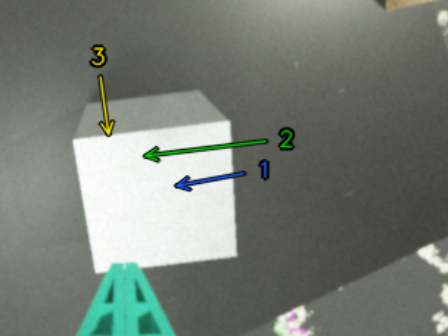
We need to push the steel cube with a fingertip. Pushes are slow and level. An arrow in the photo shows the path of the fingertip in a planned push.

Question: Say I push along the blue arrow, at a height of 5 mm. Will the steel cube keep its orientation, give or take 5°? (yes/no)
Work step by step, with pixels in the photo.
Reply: The push goes from (244, 173) to (177, 185).
In the photo, it goes mostly left.
The center of mass is at (152, 171). Projected to the push's height, it's at (148, 152).
The push's line passes below the center of mass.
Pushing left, below the center of mass, turns it clockwise.
Answer: no
